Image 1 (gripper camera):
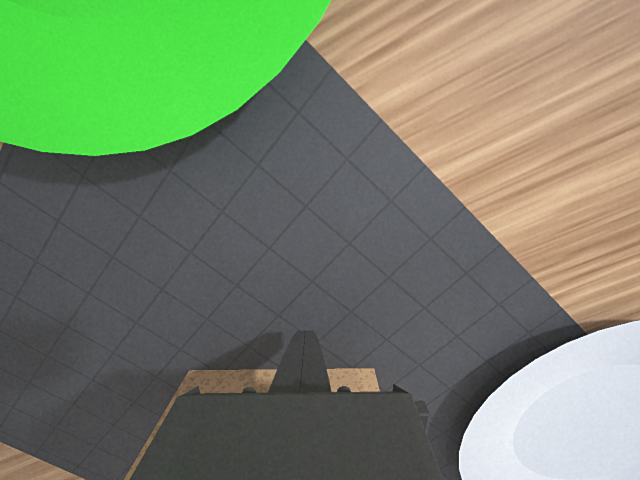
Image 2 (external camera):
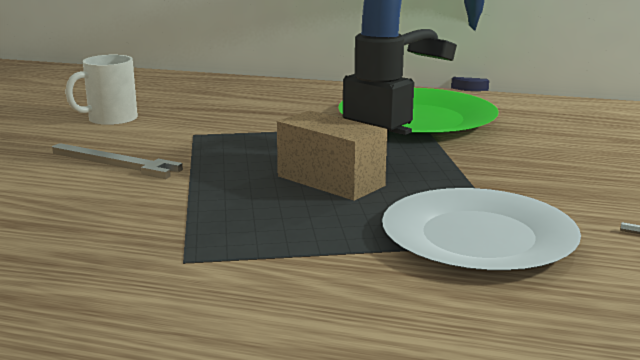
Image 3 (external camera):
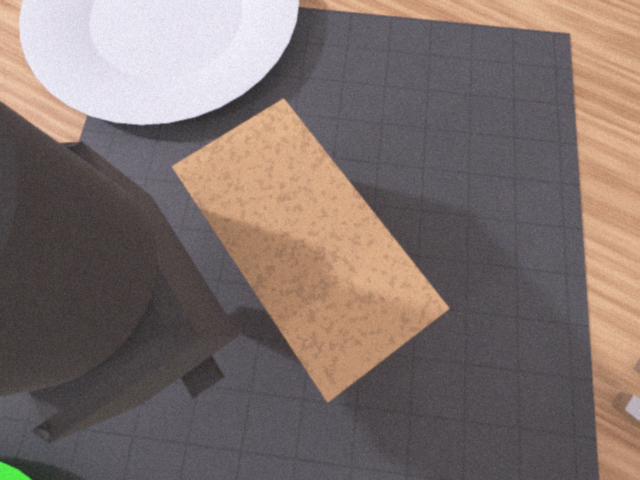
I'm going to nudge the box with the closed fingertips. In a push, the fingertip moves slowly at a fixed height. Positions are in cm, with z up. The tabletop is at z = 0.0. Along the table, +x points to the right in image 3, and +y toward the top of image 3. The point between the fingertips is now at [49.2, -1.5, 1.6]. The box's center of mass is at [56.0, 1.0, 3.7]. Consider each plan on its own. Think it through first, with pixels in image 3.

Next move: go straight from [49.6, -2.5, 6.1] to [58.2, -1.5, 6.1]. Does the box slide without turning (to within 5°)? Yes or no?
Center of mass: [306, 251]
Path: [162, 316] to [350, 294]
Looking along the push, its line passes 2.8 cm right of the center of mass.
Pushing on the right turns it counterclockwise.
Answer: No

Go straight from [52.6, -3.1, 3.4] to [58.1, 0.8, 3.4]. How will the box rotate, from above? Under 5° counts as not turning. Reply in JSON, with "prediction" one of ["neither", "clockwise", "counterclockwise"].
Center of mass: [306, 251]
Path: [240, 330] to [344, 257]
Looking along the push, its line passes 1.4 cm right of the center of mass.
Pushing on the right turns it counterclockwise.
Answer: {"prediction": "counterclockwise"}
